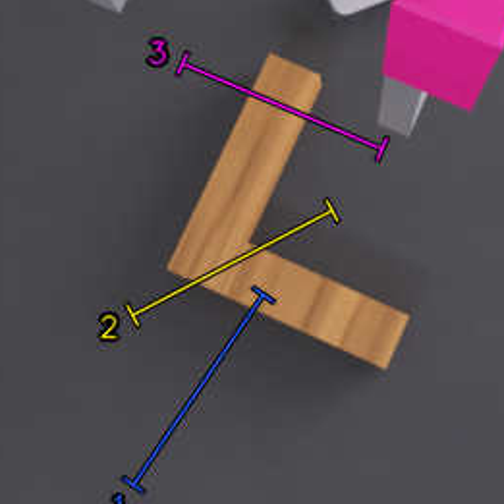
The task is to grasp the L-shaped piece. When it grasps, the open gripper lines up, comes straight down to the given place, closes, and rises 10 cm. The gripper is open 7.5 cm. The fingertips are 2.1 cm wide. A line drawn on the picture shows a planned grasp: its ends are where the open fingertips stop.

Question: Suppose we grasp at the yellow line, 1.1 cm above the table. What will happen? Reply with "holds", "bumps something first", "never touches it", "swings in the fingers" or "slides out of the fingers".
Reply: holds
